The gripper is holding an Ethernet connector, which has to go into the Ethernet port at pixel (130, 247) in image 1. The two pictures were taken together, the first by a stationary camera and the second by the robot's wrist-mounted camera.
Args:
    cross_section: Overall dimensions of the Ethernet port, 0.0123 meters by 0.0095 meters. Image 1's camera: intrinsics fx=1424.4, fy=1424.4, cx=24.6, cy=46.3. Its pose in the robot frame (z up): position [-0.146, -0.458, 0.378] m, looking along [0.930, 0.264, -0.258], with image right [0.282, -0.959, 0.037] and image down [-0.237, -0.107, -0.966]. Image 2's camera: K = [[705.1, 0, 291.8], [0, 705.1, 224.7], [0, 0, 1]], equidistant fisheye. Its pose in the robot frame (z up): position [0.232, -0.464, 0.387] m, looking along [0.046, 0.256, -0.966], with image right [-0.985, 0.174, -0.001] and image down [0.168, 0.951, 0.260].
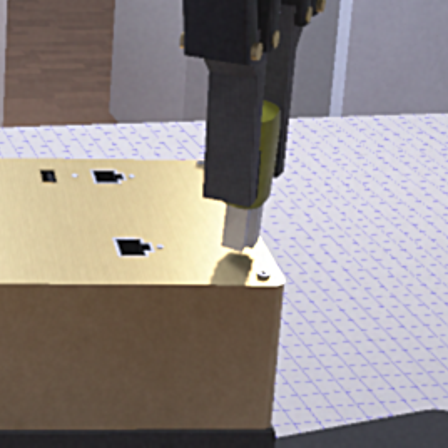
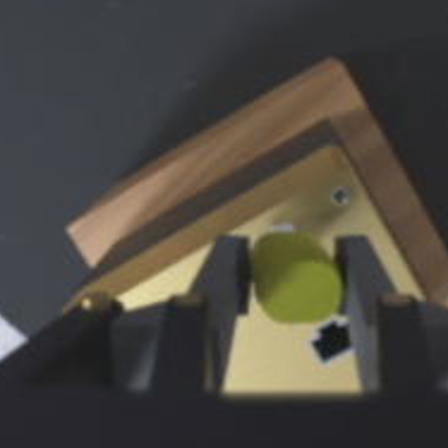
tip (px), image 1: [237, 241]
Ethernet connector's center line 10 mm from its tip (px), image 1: [241, 211]
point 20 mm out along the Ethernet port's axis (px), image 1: [134, 182]
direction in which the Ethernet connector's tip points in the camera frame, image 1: [-0.06, 0.92, 0.38]
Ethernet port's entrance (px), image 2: [336, 342]
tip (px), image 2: [281, 245]
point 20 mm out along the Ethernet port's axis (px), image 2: [341, 376]
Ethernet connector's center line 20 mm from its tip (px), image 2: [289, 265]
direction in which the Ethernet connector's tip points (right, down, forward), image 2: [-0.10, -0.19, 0.98]
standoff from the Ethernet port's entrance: 3 mm
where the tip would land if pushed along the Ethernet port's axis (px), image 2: [281, 242]
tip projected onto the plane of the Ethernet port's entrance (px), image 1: [237, 249]
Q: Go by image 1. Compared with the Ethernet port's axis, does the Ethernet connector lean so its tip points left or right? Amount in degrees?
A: left, 2°
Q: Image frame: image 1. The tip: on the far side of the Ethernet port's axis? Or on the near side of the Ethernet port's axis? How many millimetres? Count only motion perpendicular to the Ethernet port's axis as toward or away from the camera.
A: far side, 5 mm
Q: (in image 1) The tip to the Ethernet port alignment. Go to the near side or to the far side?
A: near side
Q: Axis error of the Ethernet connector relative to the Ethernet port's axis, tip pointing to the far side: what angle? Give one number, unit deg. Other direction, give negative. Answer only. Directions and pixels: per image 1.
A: 7
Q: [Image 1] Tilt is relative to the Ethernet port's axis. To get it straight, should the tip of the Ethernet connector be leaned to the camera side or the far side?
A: Lean it 7° to the camera side.
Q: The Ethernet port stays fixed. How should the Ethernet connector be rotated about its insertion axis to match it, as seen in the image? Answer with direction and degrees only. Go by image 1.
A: counterclockwise 30 degrees
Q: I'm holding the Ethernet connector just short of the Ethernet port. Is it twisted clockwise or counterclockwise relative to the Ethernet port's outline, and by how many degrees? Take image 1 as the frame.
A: Clockwise, 30 degrees.
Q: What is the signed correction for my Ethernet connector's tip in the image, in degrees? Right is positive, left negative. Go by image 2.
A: 6°
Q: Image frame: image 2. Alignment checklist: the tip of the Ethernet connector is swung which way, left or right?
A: left
